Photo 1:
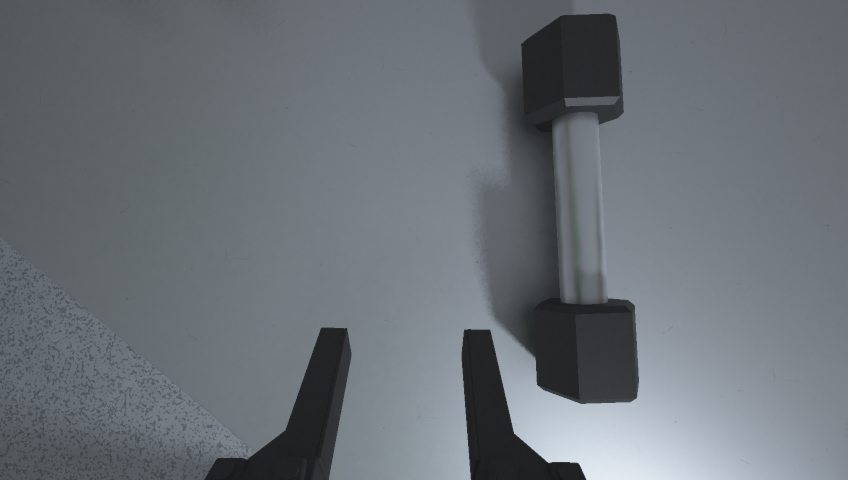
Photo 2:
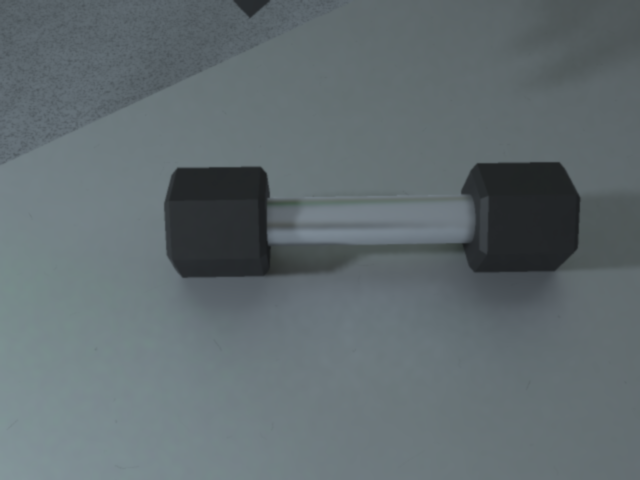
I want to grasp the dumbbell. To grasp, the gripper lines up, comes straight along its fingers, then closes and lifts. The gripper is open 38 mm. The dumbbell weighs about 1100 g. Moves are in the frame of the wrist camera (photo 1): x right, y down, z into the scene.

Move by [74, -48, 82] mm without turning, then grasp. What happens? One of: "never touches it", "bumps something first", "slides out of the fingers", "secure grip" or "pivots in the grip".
bumps something first
